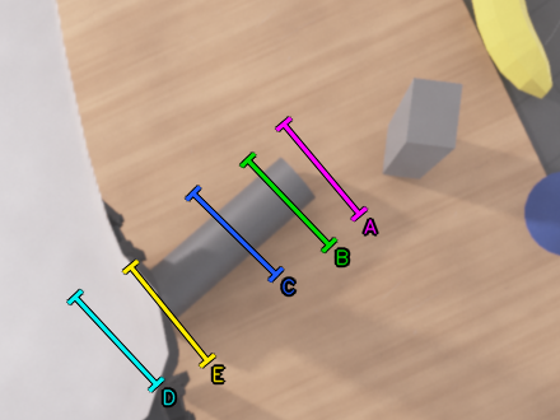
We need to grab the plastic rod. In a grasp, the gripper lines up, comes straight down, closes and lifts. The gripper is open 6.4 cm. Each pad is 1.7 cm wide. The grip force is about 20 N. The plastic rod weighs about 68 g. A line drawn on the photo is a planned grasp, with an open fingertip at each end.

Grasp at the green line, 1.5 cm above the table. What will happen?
It's held firmly, and lifts cleanly.
